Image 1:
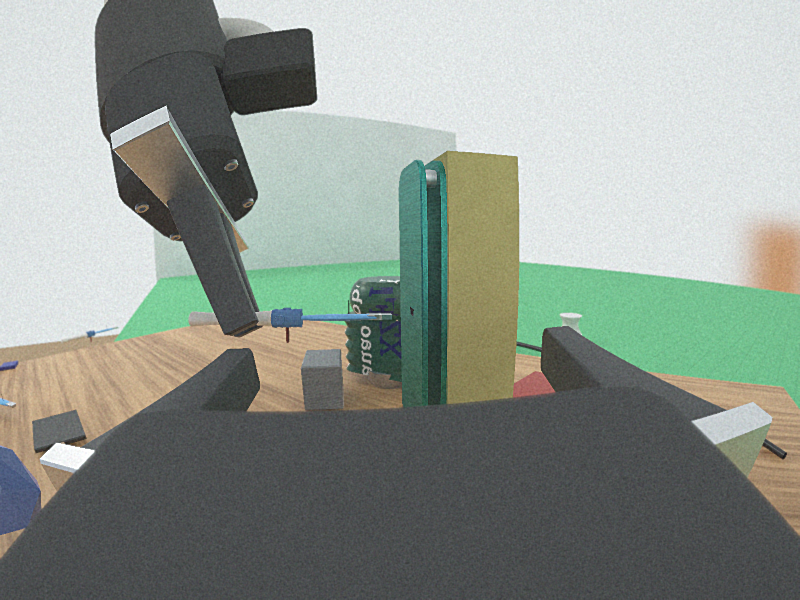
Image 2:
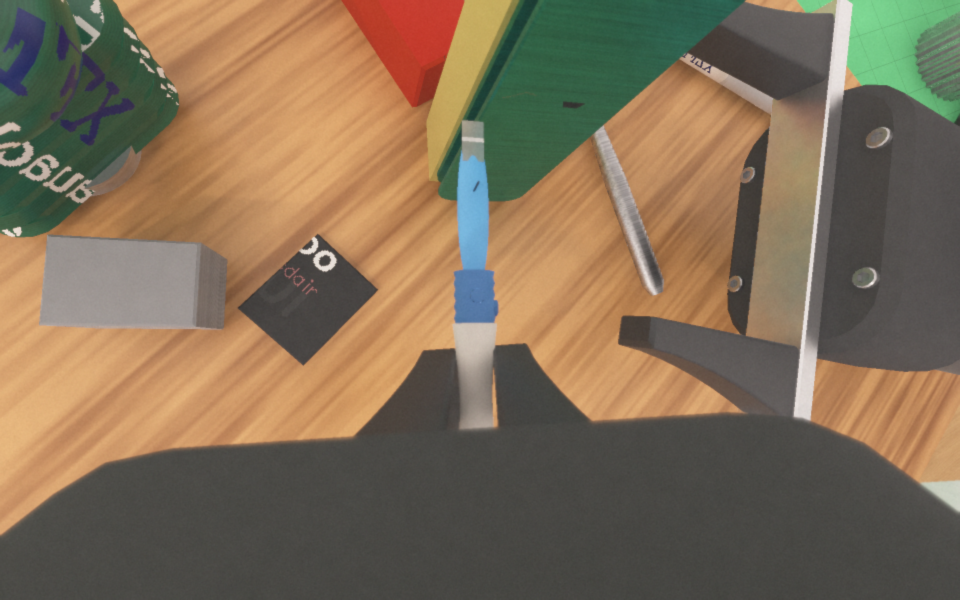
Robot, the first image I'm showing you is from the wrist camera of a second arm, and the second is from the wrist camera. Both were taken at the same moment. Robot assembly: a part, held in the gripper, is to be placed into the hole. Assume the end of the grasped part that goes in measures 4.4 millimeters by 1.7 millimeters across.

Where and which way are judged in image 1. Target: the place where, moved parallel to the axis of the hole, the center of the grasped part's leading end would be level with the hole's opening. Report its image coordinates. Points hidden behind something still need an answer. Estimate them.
[398, 316]
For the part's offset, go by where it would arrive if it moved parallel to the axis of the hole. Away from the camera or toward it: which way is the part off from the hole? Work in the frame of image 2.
toward
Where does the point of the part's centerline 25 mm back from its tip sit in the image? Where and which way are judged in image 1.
[317, 317]
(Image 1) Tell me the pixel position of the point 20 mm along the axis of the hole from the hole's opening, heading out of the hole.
[342, 315]
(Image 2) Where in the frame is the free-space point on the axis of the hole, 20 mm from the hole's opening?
[579, 202]
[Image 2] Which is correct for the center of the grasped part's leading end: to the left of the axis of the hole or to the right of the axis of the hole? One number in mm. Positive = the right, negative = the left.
-20.2
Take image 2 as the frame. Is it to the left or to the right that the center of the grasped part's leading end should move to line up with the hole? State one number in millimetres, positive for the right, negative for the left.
20.2
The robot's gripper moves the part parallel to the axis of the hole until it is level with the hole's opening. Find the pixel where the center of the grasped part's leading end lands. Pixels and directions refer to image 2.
[471, 110]
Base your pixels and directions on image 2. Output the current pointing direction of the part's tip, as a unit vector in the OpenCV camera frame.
[-0.02, -0.99, 0.12]
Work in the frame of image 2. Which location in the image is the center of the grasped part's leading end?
[471, 123]
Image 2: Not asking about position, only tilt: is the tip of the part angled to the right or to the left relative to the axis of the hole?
right
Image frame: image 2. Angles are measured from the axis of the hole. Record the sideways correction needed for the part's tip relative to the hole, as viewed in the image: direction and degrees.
Left, 2.1°
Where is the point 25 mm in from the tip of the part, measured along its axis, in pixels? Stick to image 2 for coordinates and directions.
[473, 244]
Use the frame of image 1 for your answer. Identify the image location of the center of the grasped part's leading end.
[391, 316]
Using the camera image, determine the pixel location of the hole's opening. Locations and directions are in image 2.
[572, 105]
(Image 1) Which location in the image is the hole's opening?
[411, 311]
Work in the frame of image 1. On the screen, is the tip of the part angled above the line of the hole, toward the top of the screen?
No
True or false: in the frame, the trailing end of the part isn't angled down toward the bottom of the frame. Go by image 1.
True
